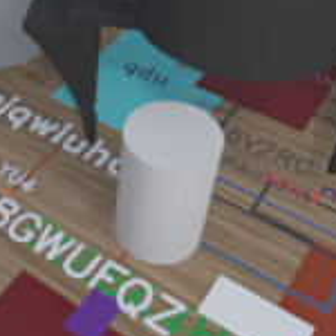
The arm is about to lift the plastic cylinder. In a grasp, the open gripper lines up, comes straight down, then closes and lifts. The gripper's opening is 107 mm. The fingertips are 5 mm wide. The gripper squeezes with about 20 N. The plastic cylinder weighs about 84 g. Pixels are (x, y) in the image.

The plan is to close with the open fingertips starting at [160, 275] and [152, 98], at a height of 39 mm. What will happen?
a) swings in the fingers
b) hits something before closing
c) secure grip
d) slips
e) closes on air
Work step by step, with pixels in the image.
Way in: clear.
The fingers overlap it by 27 mm from their tips.
Width at the pads: 41 mm
Once gripped, the pads press on it about 10° from head-on.
Weight: about 84 g
Center of mass: [164, 184], 5 mm horizontally from the middle of where it's gripped
The pads can hold that.
Answer: c
